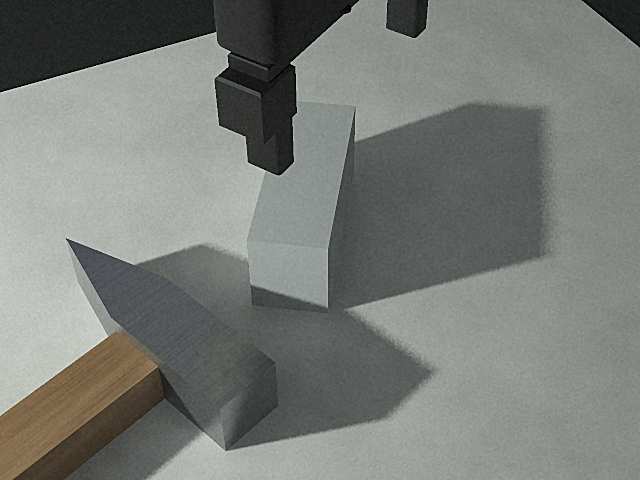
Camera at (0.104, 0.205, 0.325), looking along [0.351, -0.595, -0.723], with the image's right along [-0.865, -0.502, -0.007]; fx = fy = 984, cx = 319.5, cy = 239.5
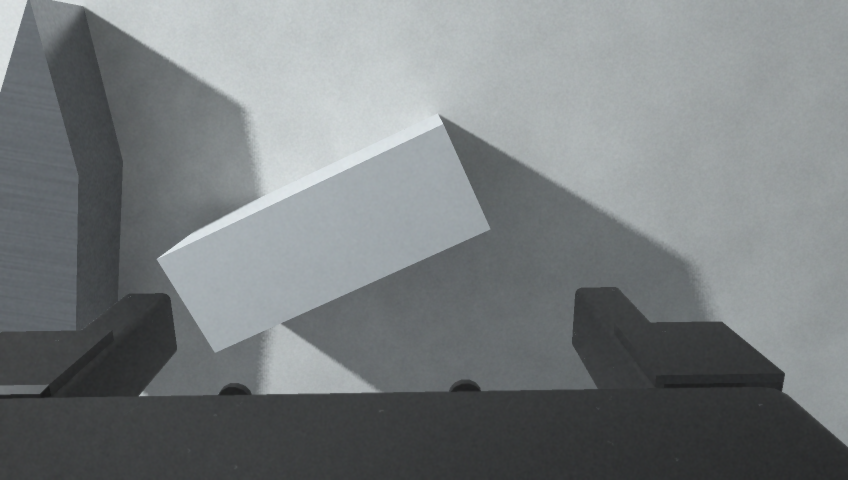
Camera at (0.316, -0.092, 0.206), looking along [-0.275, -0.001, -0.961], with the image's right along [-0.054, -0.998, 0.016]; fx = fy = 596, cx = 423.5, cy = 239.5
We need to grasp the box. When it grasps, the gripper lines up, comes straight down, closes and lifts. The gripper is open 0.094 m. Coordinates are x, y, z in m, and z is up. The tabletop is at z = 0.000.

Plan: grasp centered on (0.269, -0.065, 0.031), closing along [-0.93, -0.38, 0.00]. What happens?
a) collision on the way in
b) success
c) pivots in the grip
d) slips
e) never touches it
b
